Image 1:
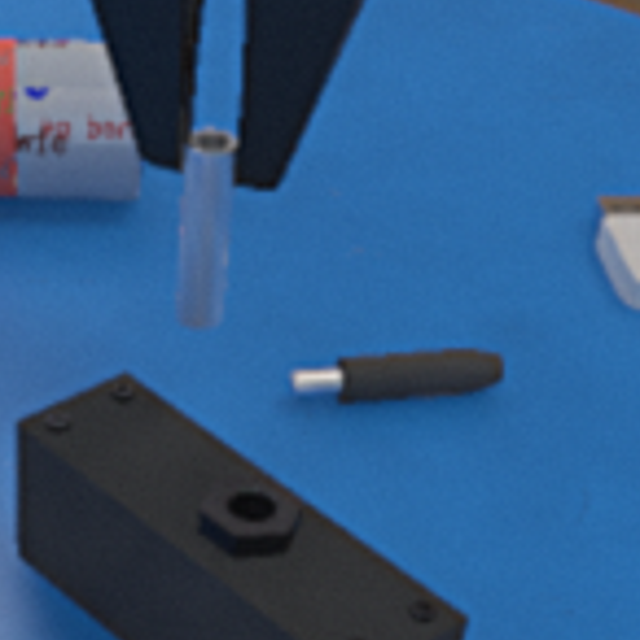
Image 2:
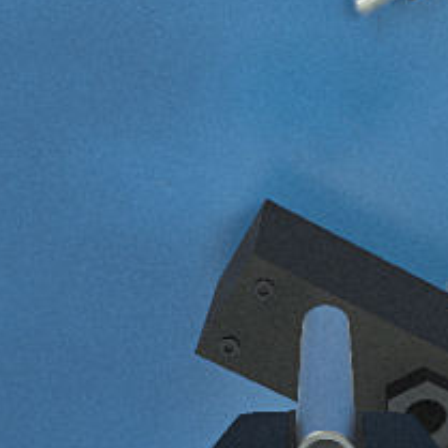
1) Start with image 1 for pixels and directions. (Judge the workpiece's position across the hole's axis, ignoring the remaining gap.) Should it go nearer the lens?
Yes

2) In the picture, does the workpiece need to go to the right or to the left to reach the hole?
It needs to go to the right.
